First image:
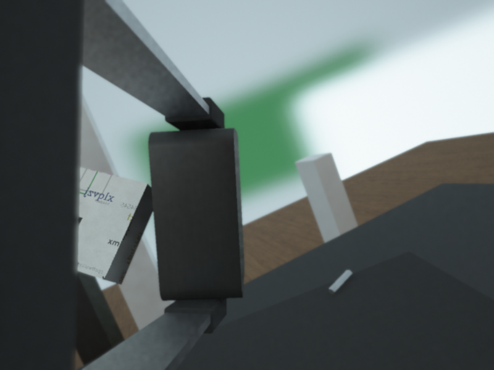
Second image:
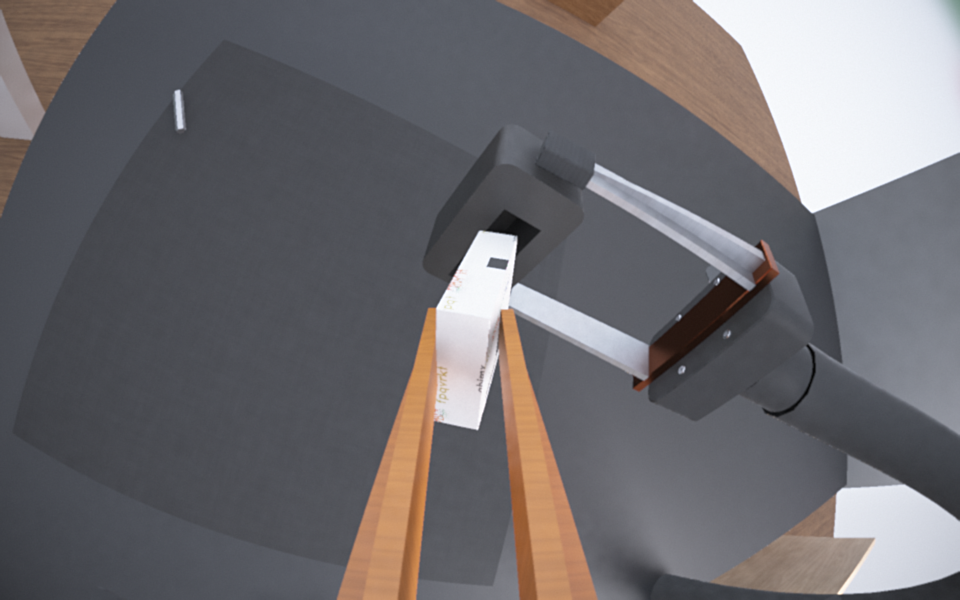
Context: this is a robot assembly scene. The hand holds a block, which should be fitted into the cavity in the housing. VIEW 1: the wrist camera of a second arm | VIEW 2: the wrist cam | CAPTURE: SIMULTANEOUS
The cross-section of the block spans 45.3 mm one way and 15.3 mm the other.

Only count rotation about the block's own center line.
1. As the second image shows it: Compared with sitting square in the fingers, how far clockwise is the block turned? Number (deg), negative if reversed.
3
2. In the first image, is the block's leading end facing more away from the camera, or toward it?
toward
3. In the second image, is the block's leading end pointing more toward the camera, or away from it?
away
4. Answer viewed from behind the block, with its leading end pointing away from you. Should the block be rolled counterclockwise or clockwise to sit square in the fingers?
counterclockwise
